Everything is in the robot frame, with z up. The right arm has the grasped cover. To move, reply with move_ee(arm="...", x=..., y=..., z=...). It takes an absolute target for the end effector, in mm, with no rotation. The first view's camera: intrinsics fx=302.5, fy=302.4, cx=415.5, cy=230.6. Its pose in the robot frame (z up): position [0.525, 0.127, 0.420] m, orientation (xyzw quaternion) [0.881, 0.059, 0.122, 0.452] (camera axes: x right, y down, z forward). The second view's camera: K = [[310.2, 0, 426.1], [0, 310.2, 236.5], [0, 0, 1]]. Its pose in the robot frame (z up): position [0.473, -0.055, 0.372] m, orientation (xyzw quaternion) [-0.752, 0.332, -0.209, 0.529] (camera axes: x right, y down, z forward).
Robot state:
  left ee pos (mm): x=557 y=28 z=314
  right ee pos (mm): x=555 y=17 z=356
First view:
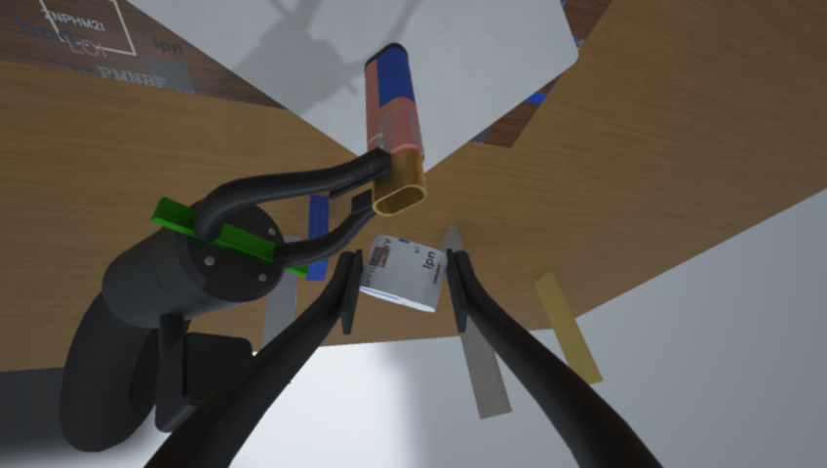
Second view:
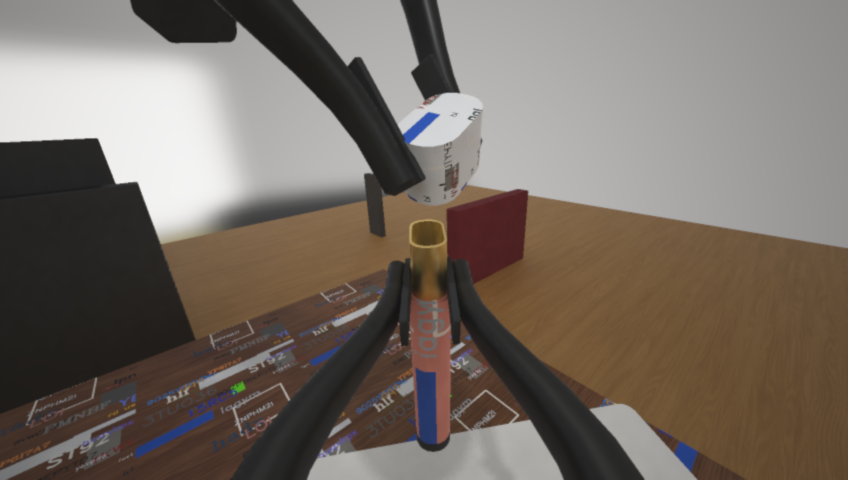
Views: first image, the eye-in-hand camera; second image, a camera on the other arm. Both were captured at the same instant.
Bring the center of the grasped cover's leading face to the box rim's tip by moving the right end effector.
move_ee(arm="right", x=552, y=23, z=334)
